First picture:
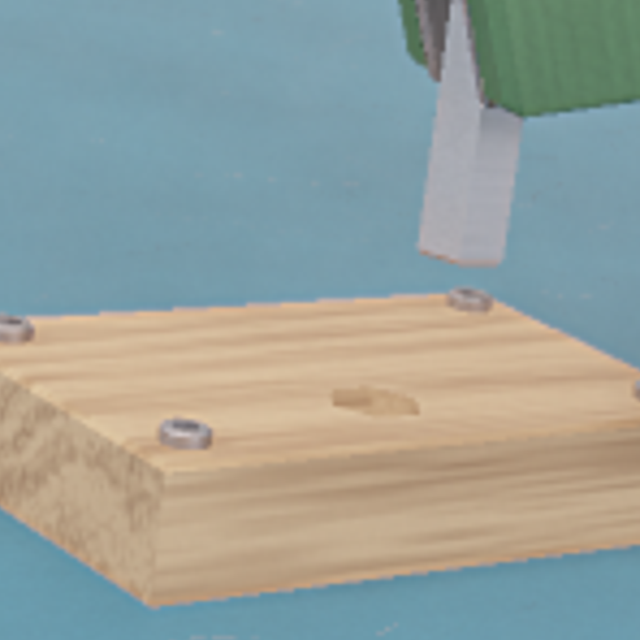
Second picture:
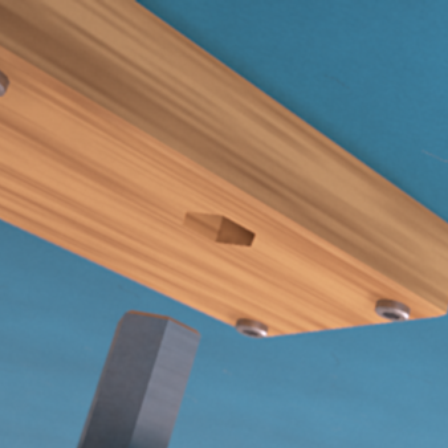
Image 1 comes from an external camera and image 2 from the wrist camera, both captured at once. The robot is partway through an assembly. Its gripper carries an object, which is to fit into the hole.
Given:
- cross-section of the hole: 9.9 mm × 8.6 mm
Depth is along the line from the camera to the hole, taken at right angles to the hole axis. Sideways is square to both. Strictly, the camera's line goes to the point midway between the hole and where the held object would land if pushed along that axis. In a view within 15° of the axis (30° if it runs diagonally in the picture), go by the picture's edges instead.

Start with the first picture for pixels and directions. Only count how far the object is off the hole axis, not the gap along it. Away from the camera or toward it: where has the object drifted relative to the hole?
Away from it
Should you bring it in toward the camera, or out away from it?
In toward the camera
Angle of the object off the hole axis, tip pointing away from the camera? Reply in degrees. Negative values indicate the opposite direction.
0
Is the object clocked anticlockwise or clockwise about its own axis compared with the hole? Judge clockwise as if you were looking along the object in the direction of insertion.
Clockwise
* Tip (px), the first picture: [459, 254]
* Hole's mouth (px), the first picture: [374, 402]
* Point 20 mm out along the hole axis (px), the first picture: [400, 205]
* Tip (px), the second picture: [161, 324]
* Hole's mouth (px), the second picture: [219, 229]
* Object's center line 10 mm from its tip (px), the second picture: [135, 404]
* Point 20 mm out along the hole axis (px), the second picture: [174, 374]
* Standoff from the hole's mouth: 15.9 mm
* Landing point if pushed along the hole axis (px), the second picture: [198, 205]
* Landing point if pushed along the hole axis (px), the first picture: [438, 409]
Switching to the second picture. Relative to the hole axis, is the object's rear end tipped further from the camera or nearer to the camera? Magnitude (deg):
0°
